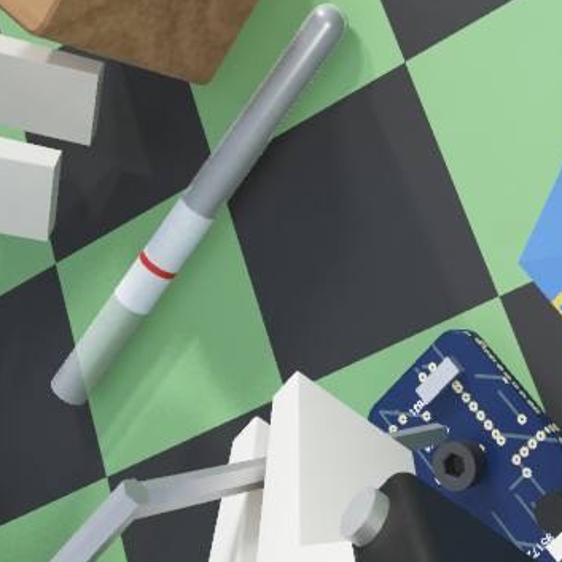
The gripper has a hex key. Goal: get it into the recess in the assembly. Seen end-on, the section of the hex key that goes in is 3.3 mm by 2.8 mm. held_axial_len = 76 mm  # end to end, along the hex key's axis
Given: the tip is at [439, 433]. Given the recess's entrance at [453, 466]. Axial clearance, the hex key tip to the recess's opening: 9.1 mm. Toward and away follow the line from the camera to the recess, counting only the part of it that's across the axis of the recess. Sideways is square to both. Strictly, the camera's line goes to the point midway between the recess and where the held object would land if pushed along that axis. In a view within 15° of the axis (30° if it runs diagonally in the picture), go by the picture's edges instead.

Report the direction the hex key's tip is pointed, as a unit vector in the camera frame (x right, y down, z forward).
[0.47, 0.19, 0.86]

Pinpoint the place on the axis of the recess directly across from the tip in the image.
[428, 472]

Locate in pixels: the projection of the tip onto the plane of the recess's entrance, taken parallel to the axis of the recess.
[464, 428]

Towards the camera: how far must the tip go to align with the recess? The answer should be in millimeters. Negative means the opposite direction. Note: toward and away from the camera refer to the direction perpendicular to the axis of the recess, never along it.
-3.4

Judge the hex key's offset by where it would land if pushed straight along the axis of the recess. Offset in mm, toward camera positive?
3.4 mm

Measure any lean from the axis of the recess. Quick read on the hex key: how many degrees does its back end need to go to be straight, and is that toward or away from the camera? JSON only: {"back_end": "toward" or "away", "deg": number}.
{"back_end": "away", "deg": 2}

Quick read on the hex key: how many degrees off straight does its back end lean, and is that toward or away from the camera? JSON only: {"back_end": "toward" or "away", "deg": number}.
{"back_end": "toward", "deg": 2}

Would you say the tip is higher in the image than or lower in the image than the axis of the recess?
Higher

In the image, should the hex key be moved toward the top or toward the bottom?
Bottom

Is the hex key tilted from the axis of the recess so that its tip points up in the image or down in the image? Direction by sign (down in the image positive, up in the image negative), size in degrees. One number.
0

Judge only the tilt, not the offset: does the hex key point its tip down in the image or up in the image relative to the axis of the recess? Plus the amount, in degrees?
0°
